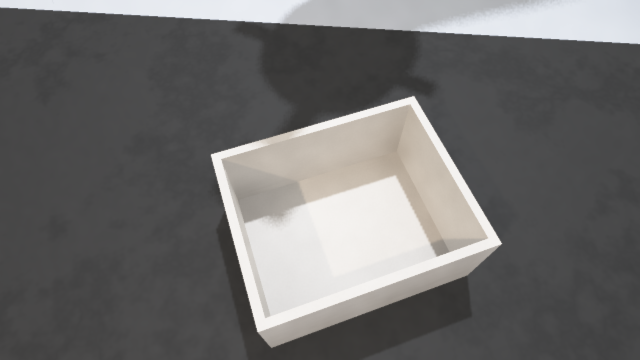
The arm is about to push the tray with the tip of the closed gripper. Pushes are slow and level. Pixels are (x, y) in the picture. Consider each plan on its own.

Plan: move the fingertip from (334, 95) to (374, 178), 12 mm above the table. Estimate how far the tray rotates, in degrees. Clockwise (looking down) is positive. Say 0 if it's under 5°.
19

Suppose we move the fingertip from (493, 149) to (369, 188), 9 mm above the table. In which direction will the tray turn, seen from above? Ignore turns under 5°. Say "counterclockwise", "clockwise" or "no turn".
counterclockwise

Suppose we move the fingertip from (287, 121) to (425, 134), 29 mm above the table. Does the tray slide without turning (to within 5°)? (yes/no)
no

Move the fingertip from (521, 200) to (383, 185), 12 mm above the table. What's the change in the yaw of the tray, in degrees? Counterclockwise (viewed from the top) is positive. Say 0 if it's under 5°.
20

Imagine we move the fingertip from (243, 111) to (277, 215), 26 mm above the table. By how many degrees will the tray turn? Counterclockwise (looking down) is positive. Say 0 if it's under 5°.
19
